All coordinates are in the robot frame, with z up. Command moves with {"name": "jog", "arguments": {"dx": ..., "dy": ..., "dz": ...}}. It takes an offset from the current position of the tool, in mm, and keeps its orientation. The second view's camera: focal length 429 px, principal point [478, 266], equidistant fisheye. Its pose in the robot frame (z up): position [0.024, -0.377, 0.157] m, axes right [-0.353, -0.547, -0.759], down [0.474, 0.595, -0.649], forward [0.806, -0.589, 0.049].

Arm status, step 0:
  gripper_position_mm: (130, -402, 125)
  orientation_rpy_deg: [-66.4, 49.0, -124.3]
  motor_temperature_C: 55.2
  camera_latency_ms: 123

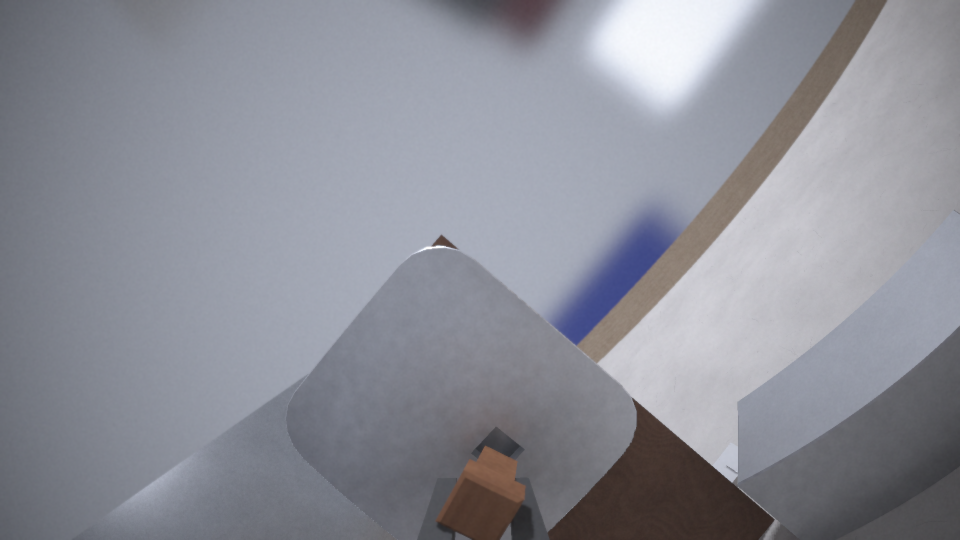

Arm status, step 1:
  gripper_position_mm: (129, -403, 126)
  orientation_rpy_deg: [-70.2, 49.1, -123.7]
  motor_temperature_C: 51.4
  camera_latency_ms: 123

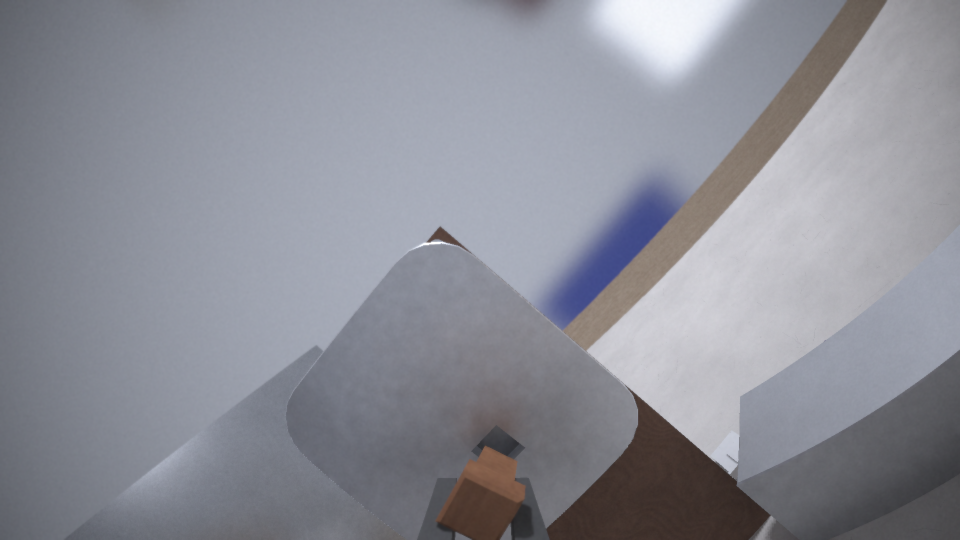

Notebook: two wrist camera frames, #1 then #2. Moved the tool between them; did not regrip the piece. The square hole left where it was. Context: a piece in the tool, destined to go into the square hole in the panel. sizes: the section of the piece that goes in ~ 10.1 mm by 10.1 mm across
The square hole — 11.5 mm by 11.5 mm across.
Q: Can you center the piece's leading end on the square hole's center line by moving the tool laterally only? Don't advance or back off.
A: {"name": "jog", "arguments": {"dx": -1, "dy": -2, "dz": 0}}
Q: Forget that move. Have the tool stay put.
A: {"name": "jog", "arguments": {"dx": 0, "dy": 0, "dz": 0}}
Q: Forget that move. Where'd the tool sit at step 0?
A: (130, -402, 125)
